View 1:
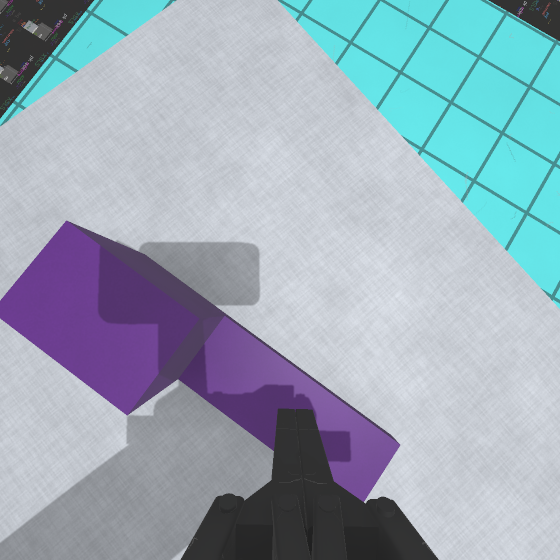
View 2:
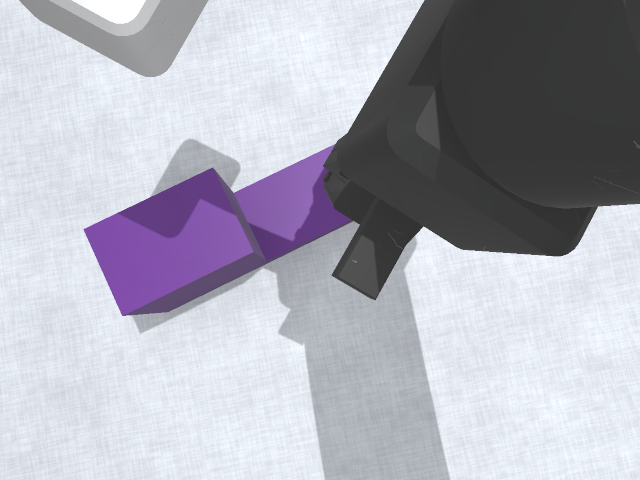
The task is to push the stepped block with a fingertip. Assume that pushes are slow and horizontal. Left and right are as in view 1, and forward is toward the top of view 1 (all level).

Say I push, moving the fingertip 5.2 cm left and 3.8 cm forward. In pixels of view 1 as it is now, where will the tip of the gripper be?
(170, 342)

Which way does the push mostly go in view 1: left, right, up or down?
left

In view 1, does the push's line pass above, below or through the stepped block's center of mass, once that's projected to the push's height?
Through it

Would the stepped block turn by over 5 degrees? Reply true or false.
false
